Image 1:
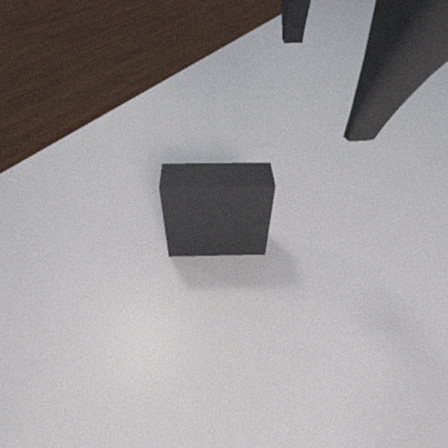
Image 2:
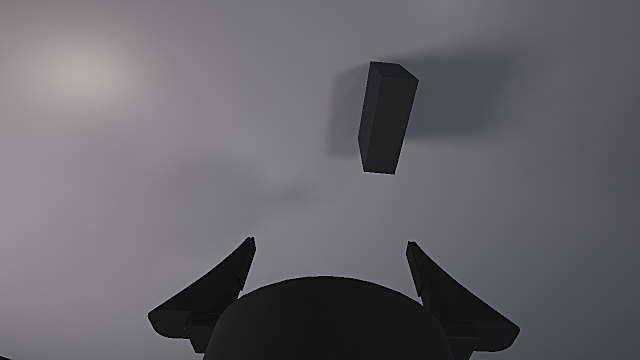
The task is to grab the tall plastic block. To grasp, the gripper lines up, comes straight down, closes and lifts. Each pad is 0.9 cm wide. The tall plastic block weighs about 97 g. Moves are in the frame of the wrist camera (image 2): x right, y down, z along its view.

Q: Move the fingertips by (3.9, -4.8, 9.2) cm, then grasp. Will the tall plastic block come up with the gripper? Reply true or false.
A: false

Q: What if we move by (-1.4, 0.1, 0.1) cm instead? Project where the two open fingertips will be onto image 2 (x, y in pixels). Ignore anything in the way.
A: (230, 245) and (380, 249)

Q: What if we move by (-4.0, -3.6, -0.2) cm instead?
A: (180, 176) and (332, 179)

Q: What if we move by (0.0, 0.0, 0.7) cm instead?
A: (258, 240) and (403, 244)

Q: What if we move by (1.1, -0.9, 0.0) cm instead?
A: (275, 225) and (427, 229)

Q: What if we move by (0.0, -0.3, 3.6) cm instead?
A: (267, 226) and (389, 229)

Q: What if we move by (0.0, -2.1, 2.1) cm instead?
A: (263, 202) and (396, 205)

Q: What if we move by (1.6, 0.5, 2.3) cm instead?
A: (288, 243) and (420, 247)

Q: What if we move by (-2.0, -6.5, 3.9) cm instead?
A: (239, 134) and (359, 136)
